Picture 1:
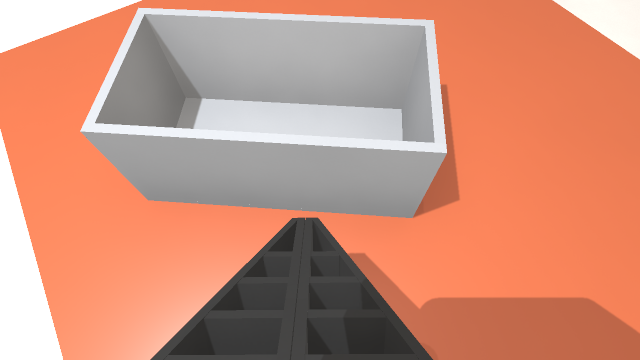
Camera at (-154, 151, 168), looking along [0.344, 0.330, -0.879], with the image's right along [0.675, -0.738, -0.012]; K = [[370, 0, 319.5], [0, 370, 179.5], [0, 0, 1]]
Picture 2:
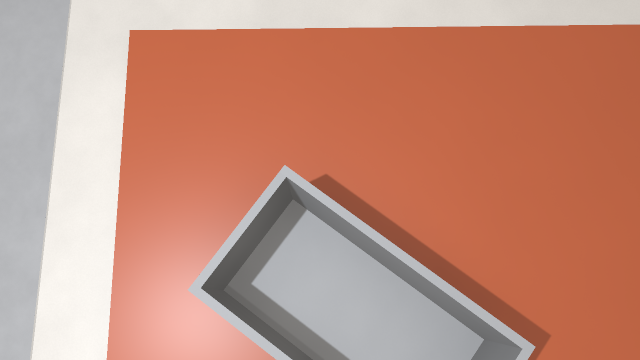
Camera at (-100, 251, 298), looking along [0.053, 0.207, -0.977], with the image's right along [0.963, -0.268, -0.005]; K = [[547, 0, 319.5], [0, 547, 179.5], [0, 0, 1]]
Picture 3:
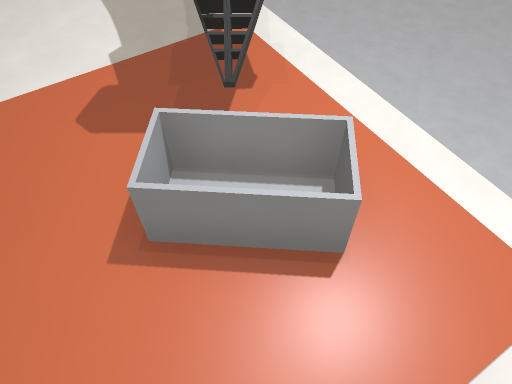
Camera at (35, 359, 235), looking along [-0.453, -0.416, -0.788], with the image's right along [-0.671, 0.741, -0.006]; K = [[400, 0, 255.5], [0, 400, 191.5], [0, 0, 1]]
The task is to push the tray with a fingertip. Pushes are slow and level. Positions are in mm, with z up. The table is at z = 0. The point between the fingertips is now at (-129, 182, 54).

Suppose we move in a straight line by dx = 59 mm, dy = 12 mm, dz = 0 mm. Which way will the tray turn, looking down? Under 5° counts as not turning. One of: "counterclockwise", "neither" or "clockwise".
counterclockwise
